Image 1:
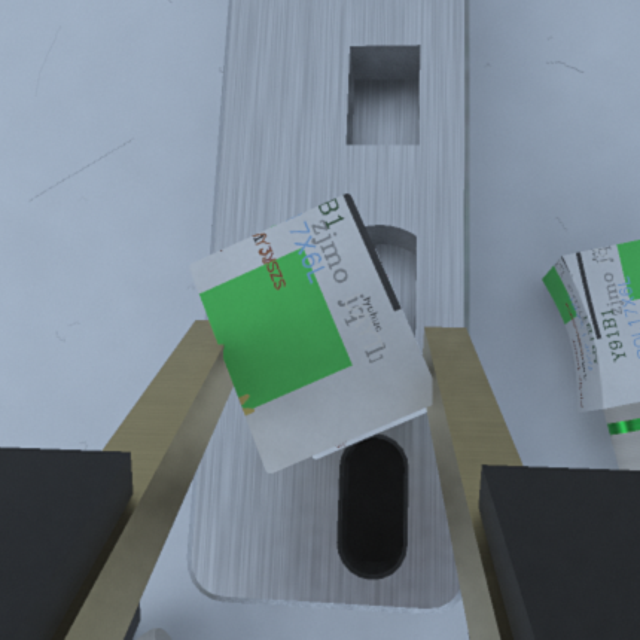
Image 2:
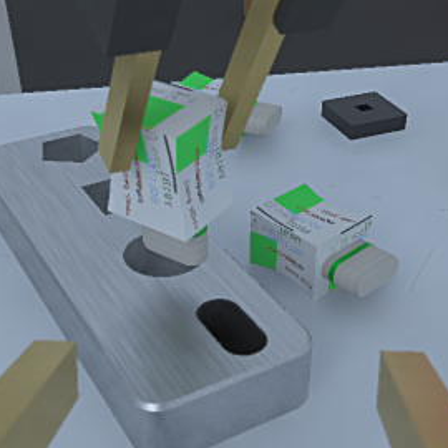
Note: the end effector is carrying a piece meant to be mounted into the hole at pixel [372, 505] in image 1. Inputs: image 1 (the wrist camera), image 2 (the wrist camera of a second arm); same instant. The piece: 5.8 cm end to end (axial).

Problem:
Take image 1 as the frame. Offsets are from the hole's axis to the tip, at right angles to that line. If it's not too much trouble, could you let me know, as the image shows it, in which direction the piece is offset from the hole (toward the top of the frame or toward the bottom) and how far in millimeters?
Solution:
Toward the top of the frame, 33.9 mm
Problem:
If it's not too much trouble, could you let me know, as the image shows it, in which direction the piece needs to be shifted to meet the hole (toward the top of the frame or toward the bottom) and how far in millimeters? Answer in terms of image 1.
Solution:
Toward the bottom of the frame, 33.9 mm
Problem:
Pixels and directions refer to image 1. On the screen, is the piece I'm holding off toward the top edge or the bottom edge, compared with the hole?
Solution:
top
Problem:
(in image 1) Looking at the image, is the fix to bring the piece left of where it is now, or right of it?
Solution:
The fix is to bring it right.
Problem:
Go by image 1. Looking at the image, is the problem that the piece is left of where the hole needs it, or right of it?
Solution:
It's left of it.
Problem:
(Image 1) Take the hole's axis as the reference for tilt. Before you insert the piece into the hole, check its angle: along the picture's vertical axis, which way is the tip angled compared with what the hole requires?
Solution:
Up
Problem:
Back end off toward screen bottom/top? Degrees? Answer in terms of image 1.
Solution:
Toward screen bottom, 2°
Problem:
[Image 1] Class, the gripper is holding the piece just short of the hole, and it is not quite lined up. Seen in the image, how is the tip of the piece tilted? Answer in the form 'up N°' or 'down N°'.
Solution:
up 2°
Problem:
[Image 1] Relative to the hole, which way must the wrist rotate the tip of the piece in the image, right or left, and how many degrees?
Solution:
Left, 4 degrees
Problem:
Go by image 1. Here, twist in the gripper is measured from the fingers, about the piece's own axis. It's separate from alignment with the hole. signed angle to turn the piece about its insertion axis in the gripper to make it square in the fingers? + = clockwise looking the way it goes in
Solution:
+25°
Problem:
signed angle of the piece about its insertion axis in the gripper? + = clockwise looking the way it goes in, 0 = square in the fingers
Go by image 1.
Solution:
-25°
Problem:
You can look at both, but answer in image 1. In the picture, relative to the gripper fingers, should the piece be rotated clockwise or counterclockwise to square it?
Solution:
It should be rotated clockwise.
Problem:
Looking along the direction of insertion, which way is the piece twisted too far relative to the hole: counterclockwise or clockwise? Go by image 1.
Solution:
counterclockwise
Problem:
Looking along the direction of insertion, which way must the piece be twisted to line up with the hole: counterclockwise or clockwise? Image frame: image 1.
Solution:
clockwise
